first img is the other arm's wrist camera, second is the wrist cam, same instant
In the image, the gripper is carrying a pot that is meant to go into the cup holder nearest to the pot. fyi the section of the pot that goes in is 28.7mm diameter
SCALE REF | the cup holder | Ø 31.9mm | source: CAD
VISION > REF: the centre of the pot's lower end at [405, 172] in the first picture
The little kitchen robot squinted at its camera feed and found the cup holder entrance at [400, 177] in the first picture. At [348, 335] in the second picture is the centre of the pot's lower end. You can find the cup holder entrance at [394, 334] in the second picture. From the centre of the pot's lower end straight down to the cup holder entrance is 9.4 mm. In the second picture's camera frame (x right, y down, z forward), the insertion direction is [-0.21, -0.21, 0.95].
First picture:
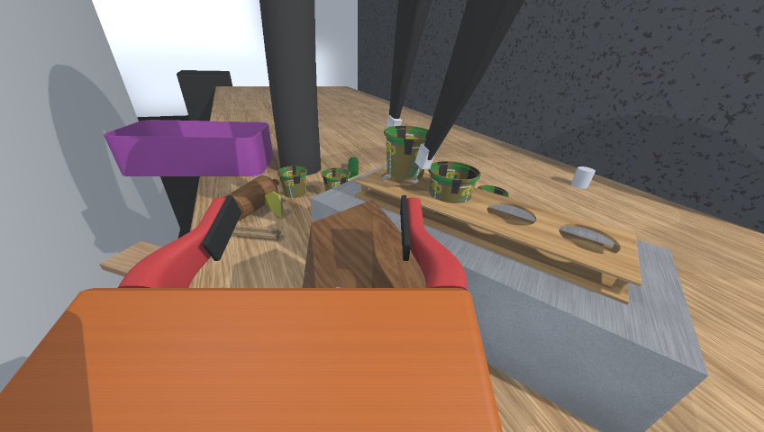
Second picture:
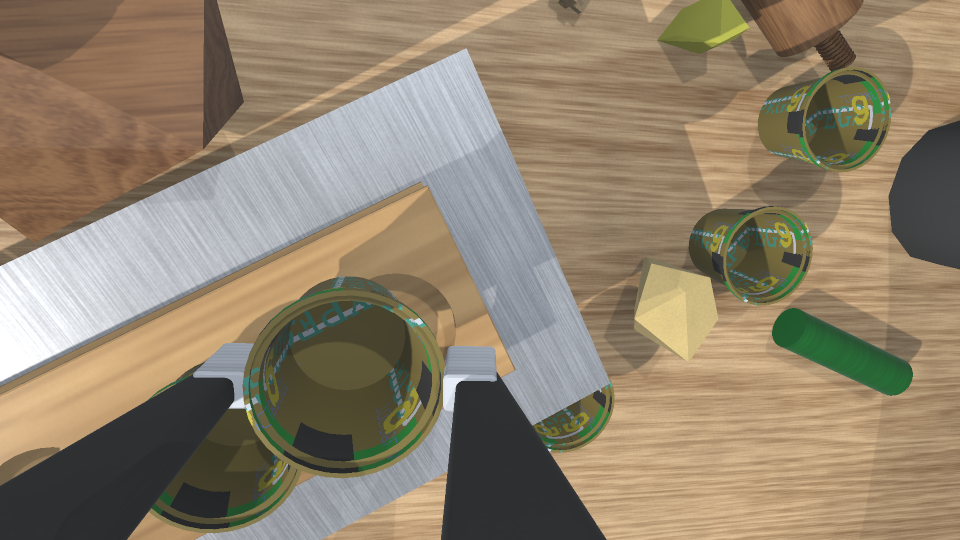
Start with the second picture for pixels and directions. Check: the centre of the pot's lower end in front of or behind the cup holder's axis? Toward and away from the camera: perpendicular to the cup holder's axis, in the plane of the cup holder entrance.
in front
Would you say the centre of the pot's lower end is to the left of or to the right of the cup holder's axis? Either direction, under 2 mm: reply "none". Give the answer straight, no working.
left
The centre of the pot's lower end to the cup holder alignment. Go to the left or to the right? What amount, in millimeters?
right, 11 mm
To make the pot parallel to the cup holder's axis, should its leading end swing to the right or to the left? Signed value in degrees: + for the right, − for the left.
-1
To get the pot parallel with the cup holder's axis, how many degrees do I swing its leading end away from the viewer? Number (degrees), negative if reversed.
0
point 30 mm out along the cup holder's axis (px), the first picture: [403, 142]
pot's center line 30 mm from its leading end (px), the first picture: [409, 134]
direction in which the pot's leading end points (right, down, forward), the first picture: [-0.06, 0.85, 0.53]
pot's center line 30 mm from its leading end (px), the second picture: [347, 382]
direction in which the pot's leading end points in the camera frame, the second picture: [-0.19, -0.21, 0.96]
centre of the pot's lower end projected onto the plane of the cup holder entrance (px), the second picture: [347, 323]
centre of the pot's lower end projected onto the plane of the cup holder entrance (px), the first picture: [404, 183]
